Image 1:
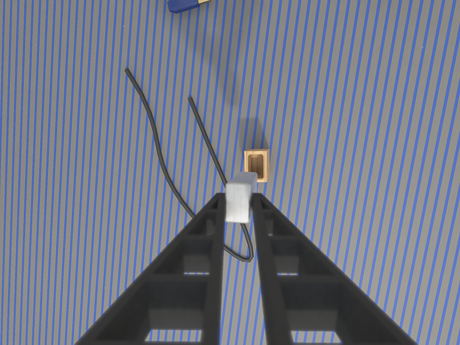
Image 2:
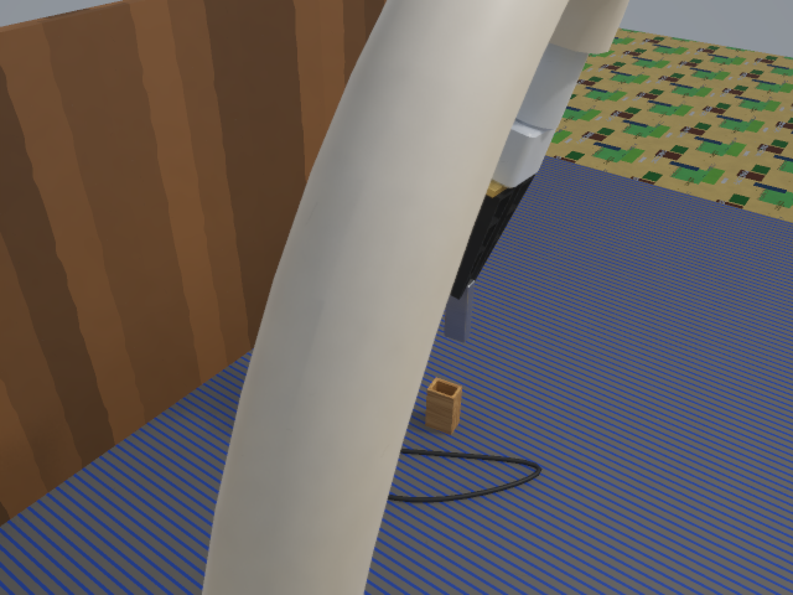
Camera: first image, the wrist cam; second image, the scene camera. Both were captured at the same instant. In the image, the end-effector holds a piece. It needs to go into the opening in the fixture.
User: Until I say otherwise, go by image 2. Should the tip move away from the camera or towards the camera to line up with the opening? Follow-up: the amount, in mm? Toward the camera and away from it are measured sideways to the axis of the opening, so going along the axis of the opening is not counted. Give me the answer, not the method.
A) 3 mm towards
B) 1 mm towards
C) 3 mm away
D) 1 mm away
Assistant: C
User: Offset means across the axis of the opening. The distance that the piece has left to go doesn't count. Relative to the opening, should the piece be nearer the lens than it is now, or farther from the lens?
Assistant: Farther
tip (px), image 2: [456, 336]
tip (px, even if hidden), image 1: [247, 186]
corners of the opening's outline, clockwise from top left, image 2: [437, 379], [458, 387], [452, 395], [431, 388]
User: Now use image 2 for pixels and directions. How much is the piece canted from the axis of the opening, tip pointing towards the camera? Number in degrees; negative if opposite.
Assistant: 2
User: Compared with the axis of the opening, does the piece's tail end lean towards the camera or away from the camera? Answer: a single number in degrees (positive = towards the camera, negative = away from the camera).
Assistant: -2
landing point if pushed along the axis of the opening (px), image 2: [452, 390]
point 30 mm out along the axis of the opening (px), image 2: [446, 363]
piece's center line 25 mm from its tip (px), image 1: [244, 192]
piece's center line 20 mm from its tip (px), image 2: [458, 317]
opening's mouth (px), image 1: [255, 166]
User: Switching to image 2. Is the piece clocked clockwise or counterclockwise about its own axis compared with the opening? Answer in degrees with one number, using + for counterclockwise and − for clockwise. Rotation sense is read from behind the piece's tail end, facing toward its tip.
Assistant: -3
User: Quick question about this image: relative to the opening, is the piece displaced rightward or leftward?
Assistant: It's displaced rightward.
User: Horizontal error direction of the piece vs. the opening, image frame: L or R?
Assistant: R
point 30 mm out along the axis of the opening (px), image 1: [252, 170]
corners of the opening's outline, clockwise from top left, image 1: [247, 154], [263, 154], [263, 178], [248, 178]
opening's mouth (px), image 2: [444, 387]
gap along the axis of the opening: 64 mm
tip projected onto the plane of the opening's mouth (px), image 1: [256, 175]
